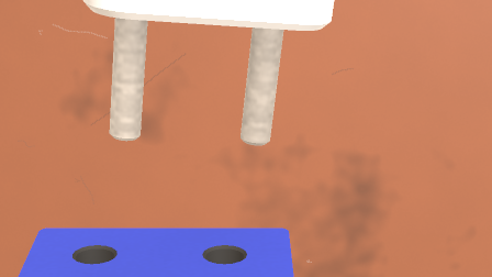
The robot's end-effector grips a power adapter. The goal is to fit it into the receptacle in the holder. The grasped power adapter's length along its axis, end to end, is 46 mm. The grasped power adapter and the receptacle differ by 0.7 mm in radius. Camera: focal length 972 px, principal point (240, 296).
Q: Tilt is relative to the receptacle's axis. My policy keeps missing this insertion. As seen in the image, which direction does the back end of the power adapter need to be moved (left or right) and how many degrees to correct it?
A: Left, 6 degrees
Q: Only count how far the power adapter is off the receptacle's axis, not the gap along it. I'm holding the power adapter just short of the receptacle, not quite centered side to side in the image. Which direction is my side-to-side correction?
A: Leftward.
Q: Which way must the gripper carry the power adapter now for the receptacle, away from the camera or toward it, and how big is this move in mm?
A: Toward the camera, 5 mm.
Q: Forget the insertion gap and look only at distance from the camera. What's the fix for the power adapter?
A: Move it toward the camera.
